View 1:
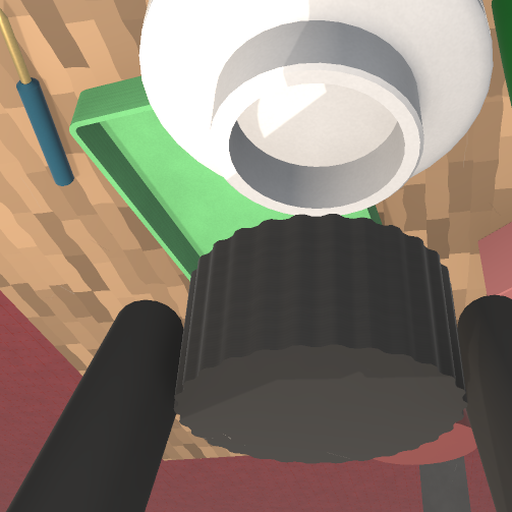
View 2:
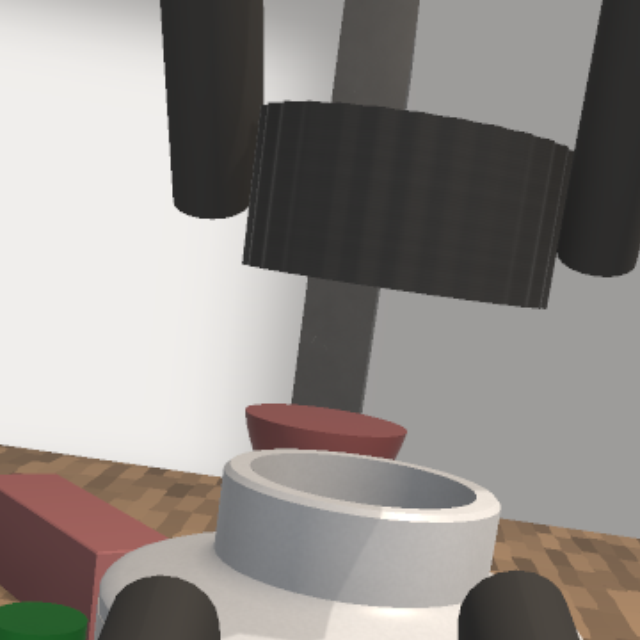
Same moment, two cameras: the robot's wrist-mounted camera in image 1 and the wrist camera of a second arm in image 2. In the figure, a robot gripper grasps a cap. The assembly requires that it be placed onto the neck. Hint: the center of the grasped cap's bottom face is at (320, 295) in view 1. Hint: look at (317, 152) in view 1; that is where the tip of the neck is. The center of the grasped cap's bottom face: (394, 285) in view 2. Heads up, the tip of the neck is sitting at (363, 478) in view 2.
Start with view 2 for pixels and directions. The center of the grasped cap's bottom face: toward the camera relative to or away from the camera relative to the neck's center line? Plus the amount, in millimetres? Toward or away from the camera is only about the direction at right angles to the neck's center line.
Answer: away, 8.1 mm

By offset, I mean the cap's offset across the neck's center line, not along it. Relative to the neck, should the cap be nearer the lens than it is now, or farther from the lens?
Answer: Nearer
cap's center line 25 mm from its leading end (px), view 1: (321, 411)
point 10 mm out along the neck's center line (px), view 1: (317, 185)
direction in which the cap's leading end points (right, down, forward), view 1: [-0.01, -0.80, 0.60]
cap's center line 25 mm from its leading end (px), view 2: (416, 136)
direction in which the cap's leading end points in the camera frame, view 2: [-0.14, 0.97, 0.21]
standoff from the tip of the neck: 32.8 mm
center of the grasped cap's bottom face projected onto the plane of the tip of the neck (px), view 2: (366, 470)
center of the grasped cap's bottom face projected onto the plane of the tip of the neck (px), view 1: (320, 176)

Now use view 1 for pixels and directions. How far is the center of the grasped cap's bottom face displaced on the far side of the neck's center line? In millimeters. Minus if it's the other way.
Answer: 8.0

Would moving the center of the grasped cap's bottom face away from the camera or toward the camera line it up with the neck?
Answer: toward
